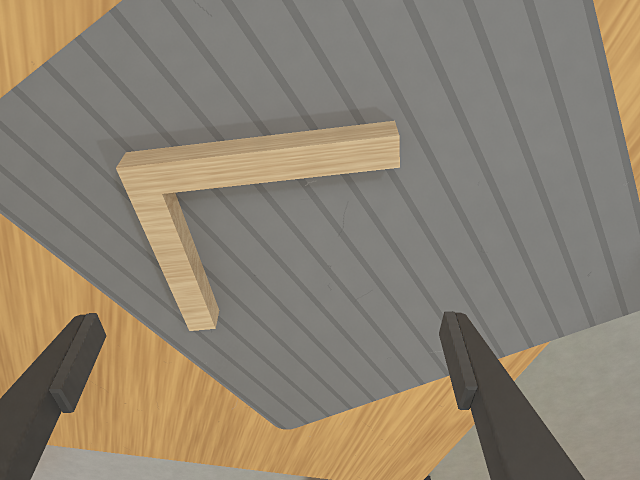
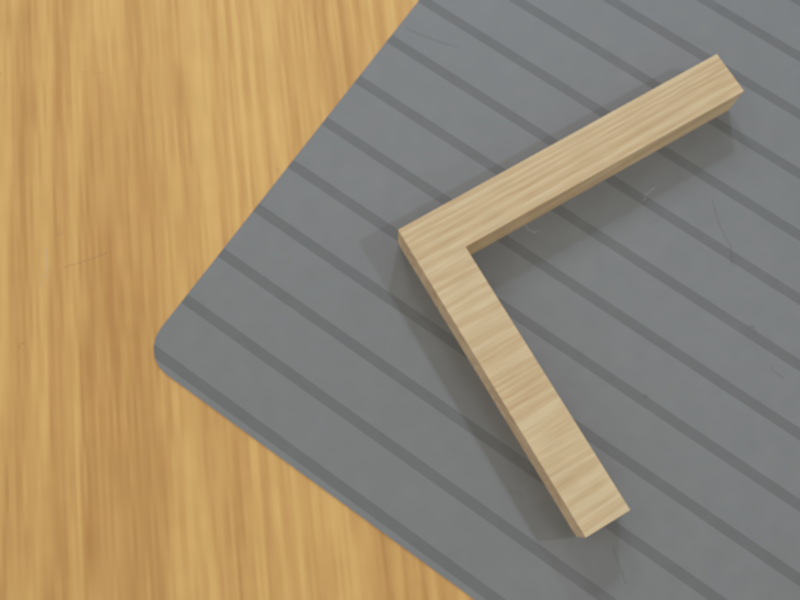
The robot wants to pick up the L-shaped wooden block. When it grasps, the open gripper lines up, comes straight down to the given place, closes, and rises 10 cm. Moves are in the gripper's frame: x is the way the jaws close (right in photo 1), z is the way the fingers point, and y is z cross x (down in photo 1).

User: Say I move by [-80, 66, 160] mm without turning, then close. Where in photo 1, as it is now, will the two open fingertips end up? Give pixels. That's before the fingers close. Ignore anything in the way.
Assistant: [92, 188] and [227, 188]

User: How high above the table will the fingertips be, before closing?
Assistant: 10 mm

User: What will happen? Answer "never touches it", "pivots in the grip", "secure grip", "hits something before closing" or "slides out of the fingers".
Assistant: secure grip

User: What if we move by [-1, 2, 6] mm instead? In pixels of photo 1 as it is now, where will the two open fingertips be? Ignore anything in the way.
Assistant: [107, 309] and [429, 308]

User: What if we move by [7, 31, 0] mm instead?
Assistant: [162, 399] and [449, 397]
